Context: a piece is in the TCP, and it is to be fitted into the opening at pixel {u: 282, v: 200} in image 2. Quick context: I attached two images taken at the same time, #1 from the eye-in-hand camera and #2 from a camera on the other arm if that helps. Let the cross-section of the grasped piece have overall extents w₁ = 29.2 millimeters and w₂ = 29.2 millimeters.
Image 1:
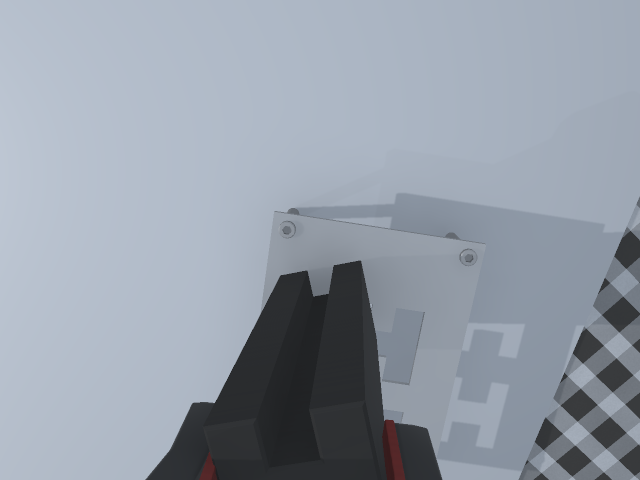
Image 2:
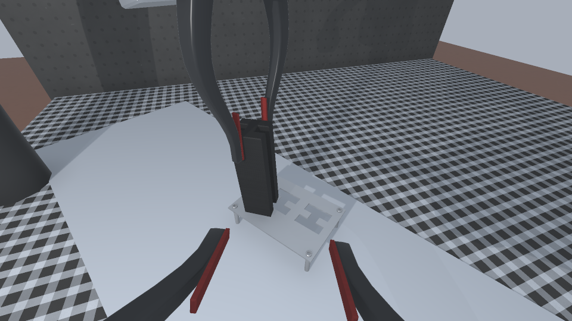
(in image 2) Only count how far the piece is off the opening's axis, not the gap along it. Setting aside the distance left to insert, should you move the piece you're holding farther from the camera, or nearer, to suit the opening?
Farther

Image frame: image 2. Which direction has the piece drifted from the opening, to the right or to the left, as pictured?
It has drifted to the left.

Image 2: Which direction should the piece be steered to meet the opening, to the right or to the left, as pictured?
It should be steered to the right.

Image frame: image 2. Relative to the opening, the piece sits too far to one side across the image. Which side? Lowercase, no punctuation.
left

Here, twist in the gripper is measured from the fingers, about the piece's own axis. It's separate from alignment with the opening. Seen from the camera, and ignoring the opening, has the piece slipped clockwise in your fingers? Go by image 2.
No

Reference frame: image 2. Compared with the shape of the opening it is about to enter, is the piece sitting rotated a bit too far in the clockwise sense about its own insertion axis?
No

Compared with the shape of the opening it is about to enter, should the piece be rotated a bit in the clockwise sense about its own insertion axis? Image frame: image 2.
Yes

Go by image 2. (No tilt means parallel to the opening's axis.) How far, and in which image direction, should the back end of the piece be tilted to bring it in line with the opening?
3° to the right

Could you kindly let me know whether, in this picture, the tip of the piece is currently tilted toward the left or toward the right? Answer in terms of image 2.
The tip is tilted toward the right.
